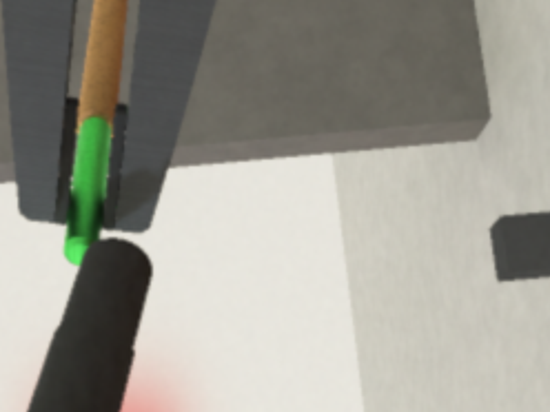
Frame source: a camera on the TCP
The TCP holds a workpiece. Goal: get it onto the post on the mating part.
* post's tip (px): [80, 255]
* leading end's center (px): [117, 266]
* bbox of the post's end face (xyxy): [68, 244, 93, 265]
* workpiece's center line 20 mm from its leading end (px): [96, 337]
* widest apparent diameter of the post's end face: 25 px
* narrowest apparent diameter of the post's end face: 20 px
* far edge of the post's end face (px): [79, 265]
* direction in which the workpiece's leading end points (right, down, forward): [0.14, -0.67, 0.73]
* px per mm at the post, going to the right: 5.7
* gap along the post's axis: 2.4 mm
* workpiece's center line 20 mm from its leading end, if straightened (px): [111, 339]
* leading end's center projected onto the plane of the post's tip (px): [118, 258]
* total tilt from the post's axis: 7°
